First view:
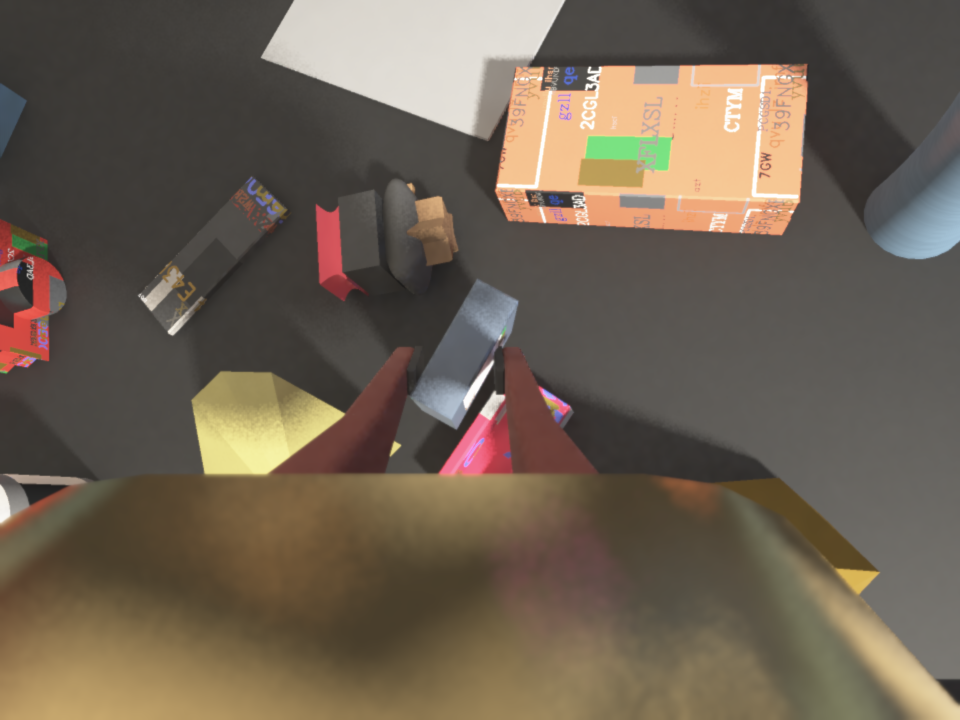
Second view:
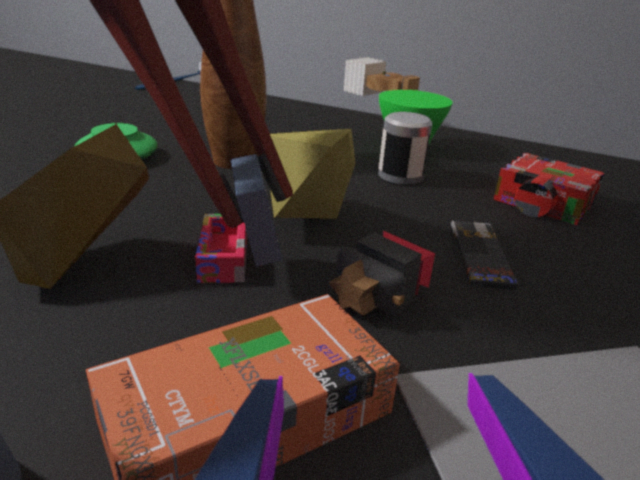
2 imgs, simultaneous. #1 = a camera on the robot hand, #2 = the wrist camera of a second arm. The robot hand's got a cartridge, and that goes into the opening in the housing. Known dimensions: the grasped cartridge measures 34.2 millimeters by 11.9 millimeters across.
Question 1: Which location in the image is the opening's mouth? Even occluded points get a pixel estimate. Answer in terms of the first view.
(497, 447)

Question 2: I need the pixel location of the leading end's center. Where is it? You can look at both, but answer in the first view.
(467, 370)

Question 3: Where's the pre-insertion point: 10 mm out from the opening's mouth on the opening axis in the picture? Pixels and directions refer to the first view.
(490, 444)

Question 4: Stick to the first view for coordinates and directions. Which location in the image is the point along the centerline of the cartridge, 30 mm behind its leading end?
(465, 352)

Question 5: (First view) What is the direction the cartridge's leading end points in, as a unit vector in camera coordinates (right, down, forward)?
[0.00, 0.17, 0.99]

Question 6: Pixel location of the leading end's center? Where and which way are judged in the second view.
(265, 242)

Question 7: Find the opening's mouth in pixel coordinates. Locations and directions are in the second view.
(223, 233)

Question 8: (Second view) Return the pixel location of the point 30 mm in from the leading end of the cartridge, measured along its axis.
(250, 187)

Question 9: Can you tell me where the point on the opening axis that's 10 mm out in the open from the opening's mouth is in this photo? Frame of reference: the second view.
(222, 215)

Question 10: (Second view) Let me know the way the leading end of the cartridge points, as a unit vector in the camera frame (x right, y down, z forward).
[0.15, 0.81, 0.57]

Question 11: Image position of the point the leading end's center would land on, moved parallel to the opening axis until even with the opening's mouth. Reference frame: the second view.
(265, 247)

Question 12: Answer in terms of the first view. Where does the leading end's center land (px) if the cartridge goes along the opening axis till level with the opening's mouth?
(469, 372)

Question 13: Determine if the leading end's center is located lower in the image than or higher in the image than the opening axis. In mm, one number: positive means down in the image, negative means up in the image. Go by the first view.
-23

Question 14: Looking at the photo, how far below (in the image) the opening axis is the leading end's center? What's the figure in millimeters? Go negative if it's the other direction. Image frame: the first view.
-23

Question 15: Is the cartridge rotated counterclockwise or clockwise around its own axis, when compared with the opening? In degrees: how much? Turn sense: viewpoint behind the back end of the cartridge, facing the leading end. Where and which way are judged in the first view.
counterclockwise, 6°

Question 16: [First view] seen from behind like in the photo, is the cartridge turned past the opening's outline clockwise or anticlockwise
anticlockwise

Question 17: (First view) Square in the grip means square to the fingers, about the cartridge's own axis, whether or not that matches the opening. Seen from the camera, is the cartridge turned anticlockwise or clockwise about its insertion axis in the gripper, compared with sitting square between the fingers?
Clockwise

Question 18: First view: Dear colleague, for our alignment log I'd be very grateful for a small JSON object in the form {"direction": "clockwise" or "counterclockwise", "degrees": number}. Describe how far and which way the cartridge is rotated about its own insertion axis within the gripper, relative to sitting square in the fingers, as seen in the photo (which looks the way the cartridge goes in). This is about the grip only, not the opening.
{"direction": "clockwise", "degrees": 29}

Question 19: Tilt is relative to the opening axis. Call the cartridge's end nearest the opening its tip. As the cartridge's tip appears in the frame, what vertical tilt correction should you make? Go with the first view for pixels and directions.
Tip tilted down

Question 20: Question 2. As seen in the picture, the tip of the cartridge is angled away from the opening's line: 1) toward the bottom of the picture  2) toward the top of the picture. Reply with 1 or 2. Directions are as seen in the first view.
2

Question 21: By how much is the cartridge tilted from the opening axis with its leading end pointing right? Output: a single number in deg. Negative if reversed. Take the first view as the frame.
-13

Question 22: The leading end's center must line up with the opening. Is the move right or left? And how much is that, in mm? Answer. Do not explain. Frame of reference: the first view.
right, 9 mm

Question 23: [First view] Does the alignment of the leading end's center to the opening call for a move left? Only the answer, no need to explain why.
no

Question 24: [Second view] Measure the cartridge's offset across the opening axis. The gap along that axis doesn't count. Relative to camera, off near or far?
Near
